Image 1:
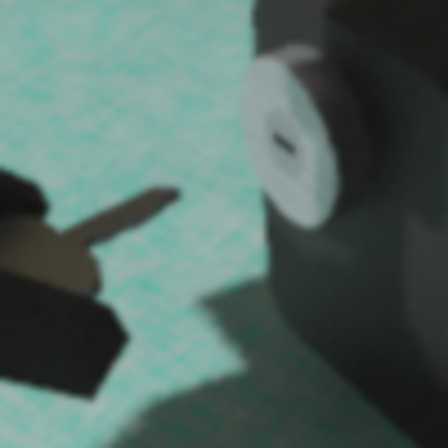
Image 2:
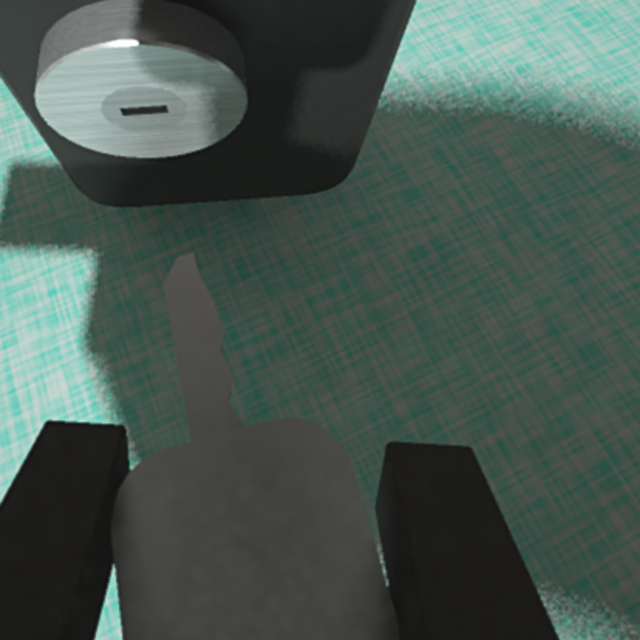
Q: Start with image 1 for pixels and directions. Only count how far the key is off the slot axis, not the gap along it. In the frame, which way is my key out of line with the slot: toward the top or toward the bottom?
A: bottom
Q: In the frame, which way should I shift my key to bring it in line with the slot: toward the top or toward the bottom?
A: top
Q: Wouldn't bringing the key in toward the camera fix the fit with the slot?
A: No
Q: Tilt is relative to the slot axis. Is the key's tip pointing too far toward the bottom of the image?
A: No
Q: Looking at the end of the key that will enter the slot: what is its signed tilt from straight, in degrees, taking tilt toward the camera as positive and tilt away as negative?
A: -8.1°
